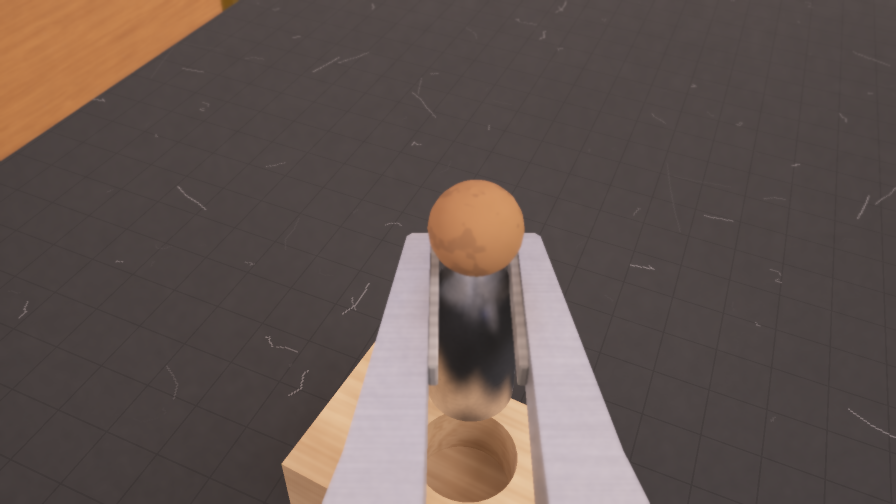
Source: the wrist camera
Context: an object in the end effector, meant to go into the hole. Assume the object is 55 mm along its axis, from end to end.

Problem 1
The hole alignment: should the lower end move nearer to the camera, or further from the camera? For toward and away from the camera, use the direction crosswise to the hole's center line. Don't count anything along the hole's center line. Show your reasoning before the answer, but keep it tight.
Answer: Lower end at [470, 386], hole at [466, 454]
Gap along the axis ≈ 11.1 mm
Pushed straight in, it lands at [467, 414]
Its miss has a component of 39.6 px further from the camera
Scale that way ≈ 3.88 px/mm
Offset = 39.6 / 3.88 = 10.2 mm
=> nearer
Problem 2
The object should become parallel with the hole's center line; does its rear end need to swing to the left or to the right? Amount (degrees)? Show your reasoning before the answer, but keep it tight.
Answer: Lower end at [470, 386]
50 mm back along its center line: [476, 214]
If it were straight, that would be at [489, 214]
The difference has a component of 12.7 px to the left
At about 5.83 px/mm, that's 12.7 / 5.83 = 2.2 mm
Its rear end leans asin(2.2 / 50) = 3° that way, so its lower end points to the right
=> right, 3°
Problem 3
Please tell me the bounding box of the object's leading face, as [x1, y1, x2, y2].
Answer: [430, 354, 510, 420]
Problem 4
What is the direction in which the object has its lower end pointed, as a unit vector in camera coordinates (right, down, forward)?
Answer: [0.00, 0.72, 0.69]
